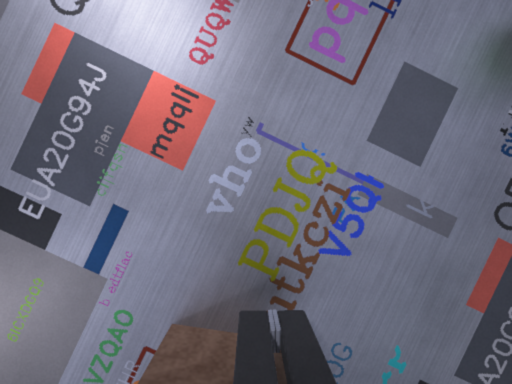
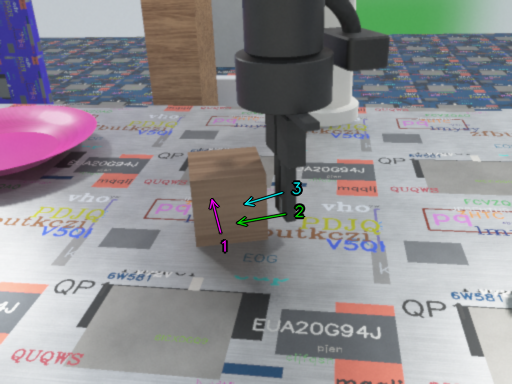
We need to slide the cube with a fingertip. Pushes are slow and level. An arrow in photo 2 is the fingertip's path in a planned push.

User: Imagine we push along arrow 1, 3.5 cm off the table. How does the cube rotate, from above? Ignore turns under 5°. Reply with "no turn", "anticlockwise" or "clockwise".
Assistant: clockwise
